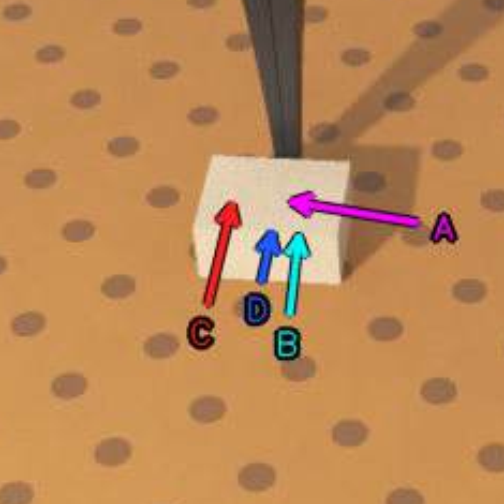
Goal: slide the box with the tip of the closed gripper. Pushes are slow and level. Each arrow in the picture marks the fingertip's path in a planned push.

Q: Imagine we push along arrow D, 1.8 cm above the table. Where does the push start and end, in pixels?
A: From (261, 280) to (271, 233)

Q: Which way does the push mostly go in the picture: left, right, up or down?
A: up

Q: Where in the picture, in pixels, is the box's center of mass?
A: (275, 219)

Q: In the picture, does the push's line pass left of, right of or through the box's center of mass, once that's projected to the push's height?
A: Through it

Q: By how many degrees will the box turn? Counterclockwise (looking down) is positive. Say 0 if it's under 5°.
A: 0
